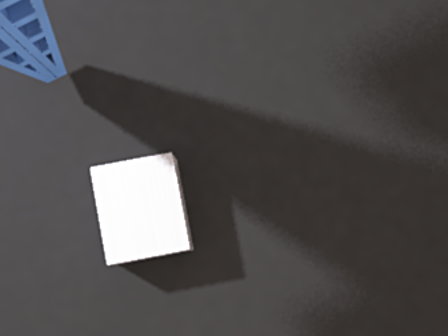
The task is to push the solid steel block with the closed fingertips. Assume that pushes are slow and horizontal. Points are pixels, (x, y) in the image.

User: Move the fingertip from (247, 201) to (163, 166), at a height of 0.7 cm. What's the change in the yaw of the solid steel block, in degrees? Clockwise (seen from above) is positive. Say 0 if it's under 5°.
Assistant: -27
